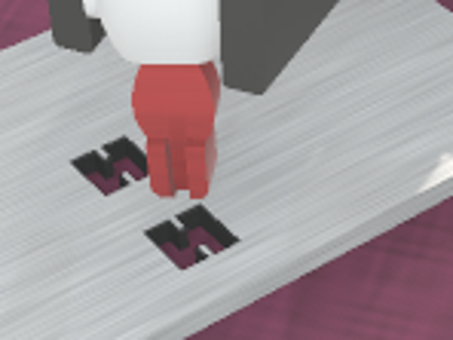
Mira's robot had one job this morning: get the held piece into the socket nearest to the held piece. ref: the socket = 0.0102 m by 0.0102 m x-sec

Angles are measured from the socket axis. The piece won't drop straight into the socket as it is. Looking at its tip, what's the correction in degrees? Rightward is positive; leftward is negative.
-2°

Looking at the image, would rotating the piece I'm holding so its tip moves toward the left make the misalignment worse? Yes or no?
No

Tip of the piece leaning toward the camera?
Yes

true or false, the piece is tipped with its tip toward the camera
true

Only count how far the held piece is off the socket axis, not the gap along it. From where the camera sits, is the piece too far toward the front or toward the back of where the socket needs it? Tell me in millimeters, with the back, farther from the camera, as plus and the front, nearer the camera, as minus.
+8 mm

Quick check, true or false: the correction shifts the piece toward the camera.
True

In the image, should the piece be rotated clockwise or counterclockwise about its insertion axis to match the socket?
counterclockwise

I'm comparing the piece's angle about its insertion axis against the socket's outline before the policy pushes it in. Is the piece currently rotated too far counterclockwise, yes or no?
No.

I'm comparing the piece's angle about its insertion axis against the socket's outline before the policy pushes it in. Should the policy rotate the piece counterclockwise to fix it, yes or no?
Yes.
